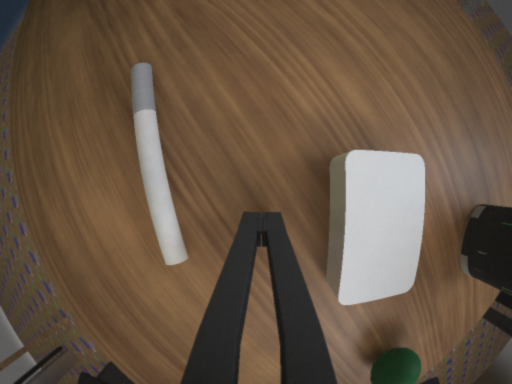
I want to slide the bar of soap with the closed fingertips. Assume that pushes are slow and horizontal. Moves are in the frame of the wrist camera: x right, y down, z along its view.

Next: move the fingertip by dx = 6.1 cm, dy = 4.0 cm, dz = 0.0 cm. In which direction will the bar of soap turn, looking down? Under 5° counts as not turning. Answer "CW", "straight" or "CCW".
CCW

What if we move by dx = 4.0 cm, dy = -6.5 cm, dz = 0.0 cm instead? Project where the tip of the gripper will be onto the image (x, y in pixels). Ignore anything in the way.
(325, 114)

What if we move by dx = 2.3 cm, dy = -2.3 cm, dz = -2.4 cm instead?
(311, 177)
